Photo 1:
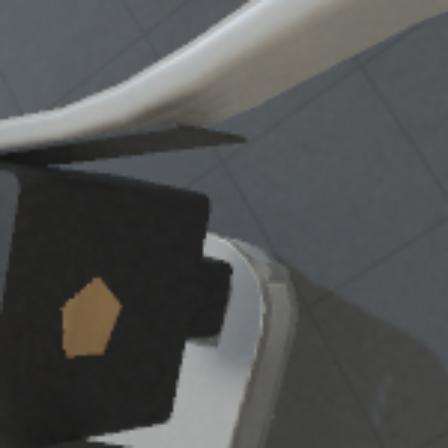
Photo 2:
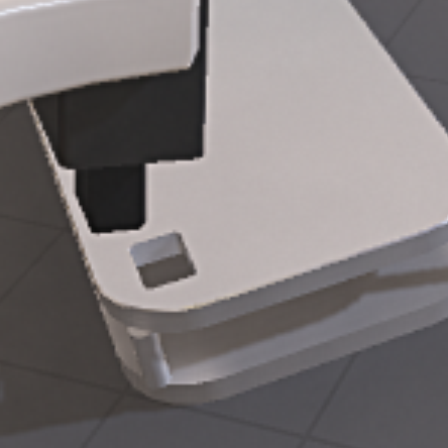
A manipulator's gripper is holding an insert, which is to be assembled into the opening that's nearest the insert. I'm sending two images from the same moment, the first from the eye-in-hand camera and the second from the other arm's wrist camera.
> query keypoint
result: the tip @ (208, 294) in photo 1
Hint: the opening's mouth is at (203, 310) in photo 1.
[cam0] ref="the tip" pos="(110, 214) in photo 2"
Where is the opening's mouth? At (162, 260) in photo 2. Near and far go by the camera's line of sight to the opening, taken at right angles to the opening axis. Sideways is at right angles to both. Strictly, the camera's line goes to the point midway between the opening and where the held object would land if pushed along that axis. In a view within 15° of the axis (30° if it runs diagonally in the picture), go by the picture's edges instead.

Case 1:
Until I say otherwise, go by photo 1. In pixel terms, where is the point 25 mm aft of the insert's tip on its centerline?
(118, 297)
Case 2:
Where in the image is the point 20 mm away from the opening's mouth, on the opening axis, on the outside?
(164, 309)
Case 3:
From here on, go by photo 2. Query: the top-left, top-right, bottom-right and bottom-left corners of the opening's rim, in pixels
(127, 246), (178, 230), (198, 274), (145, 291)
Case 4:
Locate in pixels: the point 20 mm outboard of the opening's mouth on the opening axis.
(140, 179)
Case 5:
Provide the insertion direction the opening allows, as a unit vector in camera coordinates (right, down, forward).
[0.01, 0.76, 0.65]
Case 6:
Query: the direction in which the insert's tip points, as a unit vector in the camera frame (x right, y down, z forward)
[-0.16, 0.87, 0.47]
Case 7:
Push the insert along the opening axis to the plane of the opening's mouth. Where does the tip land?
(132, 286)
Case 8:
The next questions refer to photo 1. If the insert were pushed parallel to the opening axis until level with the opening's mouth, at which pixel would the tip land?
(239, 297)
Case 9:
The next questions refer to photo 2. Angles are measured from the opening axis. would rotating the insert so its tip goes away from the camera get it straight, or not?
yes
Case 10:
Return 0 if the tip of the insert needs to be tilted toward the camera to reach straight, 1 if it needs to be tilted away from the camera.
1
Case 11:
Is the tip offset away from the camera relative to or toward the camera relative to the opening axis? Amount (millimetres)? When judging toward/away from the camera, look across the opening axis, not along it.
toward, 5 mm
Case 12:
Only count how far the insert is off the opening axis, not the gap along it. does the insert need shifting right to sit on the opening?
yes
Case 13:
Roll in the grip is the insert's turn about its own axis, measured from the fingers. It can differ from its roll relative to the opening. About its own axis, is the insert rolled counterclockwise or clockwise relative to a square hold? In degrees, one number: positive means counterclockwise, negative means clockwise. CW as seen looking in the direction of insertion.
-13.3
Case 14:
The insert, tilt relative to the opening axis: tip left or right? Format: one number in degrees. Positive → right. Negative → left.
-13.6
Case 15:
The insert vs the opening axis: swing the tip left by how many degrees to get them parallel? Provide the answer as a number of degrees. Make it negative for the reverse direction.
-13.6
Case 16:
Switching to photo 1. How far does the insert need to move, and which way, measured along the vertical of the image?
3 mm toward the bottom
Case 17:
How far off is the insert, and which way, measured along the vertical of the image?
3 mm toward the top
